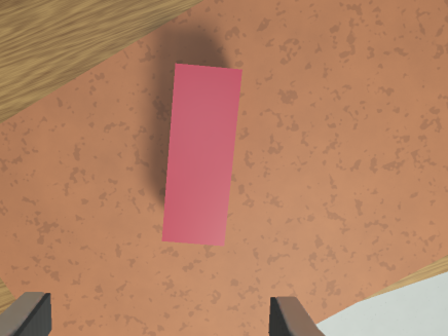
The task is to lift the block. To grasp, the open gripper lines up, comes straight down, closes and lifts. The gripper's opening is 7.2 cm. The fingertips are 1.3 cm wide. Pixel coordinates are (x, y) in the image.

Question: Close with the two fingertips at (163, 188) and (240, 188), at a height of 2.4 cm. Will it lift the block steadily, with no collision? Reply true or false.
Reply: true
